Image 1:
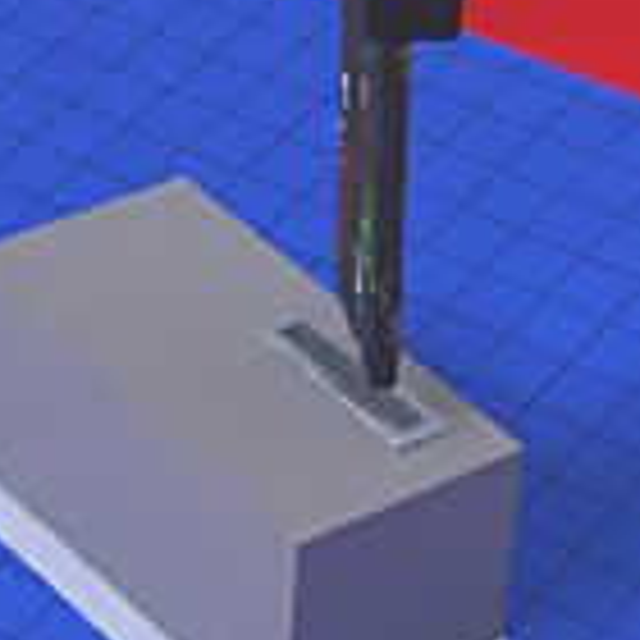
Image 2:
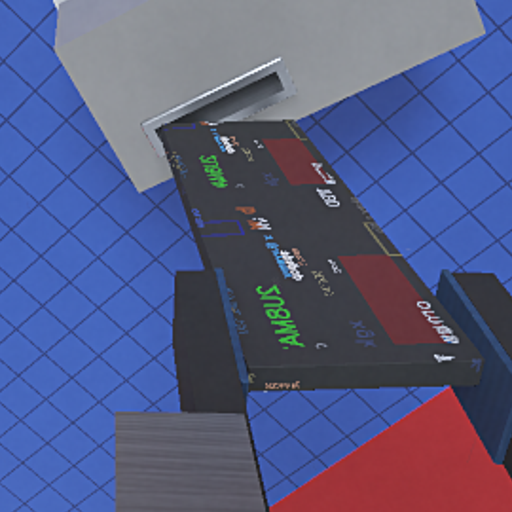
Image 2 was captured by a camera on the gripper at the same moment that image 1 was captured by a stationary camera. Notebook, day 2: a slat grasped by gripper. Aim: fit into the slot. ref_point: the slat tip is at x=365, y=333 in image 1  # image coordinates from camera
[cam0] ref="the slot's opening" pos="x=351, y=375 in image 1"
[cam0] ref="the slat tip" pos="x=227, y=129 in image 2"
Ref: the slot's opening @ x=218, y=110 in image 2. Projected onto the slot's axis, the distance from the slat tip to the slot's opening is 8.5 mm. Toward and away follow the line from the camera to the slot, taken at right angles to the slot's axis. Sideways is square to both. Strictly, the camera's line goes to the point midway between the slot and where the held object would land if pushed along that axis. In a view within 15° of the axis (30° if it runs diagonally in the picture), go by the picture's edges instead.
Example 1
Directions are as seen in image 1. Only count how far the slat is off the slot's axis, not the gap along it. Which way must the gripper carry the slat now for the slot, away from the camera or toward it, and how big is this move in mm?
Toward the camera, 2 mm.
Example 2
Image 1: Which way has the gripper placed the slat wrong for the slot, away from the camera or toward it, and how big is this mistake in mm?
Away from the camera, 2 mm.
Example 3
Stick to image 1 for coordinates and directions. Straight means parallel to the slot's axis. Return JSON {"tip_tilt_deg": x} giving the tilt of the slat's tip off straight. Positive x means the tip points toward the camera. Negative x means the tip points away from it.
{"tip_tilt_deg": 1.7}
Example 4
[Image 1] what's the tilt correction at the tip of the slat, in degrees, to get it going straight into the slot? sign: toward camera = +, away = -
-1.7°
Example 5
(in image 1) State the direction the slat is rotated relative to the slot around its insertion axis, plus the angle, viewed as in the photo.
clockwise, 27.5°
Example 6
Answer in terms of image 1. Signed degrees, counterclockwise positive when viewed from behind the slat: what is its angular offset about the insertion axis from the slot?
-27.5
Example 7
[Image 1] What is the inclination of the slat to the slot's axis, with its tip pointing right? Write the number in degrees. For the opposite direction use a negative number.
2.4
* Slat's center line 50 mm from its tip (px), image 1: x=372, y=92
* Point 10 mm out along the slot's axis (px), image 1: x=355, y=330
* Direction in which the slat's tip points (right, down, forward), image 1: [-0.08, 0.75, 0.66]
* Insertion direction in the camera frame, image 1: [-0.12, 0.73, 0.68]
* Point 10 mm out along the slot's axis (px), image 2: x=224, y=125
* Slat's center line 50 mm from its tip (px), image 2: x=280, y=225
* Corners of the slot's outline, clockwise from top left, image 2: x=154, y=129, x=276, y=71, x=284, y=89, x=163, y=146
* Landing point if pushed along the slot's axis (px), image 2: x=221, y=116
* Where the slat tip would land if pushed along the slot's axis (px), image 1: x=362, y=371
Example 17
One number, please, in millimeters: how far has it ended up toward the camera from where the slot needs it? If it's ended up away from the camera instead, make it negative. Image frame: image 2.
-2 mm
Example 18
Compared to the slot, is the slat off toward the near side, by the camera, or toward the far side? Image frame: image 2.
Toward the far side, 2 mm.
